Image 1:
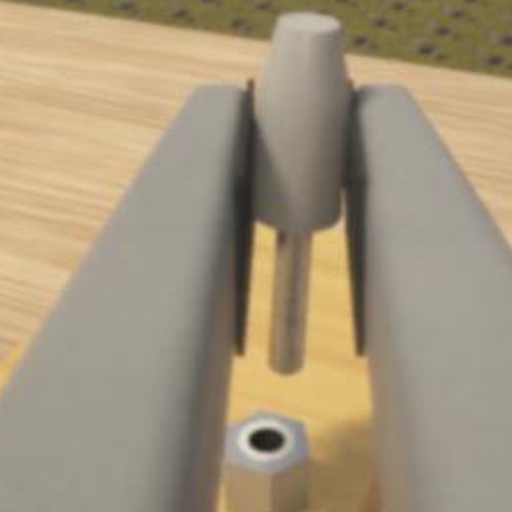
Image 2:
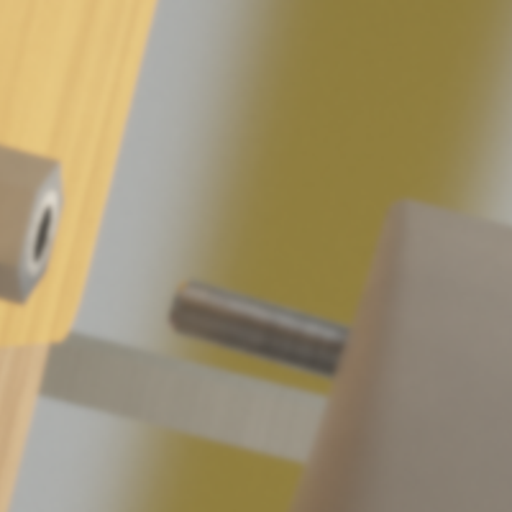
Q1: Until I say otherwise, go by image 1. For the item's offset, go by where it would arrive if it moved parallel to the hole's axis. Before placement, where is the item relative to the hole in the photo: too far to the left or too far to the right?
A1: It's too far to the right.
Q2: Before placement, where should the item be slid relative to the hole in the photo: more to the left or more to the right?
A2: It should be slid more to the left.
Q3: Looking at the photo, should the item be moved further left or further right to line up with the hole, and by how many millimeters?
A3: Further left, 1.9 mm
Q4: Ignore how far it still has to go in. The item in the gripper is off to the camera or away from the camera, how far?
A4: To the camera, 1.6 mm.
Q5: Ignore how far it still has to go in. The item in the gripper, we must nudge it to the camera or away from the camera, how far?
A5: Away from the camera, 1.6 mm.
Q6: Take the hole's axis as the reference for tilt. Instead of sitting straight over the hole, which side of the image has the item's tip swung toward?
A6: Left
